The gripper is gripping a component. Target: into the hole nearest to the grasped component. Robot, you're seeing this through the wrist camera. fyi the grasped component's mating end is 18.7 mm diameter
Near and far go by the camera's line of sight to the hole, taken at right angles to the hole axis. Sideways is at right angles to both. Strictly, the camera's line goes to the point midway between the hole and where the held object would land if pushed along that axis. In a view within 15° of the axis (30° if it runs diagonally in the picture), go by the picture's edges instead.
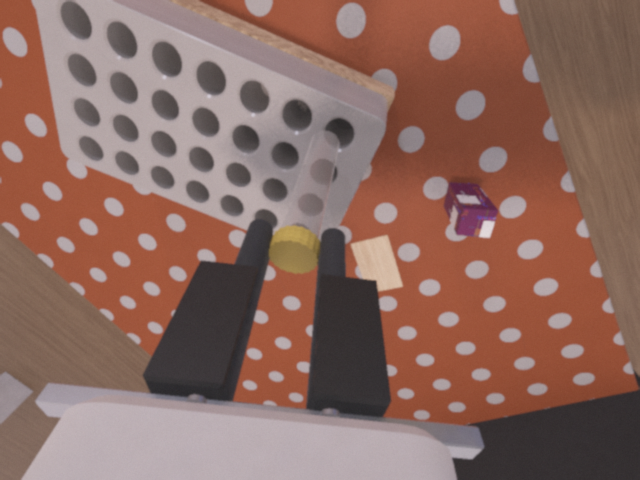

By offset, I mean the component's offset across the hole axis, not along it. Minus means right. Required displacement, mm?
-5.5 mm
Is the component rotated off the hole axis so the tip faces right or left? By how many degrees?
left, 5°
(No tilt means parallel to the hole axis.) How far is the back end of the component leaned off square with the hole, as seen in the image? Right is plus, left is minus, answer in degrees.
5°
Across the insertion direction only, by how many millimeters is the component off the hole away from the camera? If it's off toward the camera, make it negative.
+5.6 mm
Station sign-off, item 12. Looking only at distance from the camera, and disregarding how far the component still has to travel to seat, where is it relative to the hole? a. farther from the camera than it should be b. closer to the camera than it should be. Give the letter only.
a
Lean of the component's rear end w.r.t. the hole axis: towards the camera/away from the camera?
away
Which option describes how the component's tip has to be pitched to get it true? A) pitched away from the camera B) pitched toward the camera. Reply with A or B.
A
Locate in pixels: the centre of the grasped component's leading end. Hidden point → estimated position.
(325, 143)
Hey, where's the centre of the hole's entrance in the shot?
(338, 134)
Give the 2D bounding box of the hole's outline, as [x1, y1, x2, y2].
[323, 118, 354, 149]
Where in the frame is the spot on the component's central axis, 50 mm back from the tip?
(311, 190)
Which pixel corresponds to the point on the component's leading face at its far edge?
(320, 153)
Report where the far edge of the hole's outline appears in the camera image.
(332, 148)
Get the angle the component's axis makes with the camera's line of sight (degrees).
32°
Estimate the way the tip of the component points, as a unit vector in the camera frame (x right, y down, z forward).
[0.16, -0.74, 0.66]
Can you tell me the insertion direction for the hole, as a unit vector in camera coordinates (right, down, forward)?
[0.19, -0.60, 0.78]
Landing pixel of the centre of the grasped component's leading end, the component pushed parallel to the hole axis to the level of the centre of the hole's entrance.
(327, 138)
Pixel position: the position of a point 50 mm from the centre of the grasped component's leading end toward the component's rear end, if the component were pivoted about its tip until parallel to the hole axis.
(309, 175)
